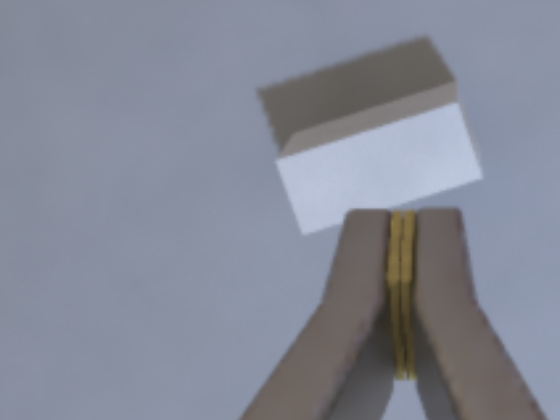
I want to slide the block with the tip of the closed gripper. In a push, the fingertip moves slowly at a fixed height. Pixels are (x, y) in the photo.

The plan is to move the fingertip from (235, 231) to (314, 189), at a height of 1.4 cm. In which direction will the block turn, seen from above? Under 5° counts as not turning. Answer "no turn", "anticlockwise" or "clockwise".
no turn

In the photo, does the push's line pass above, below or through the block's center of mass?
Through it

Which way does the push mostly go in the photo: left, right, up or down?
right
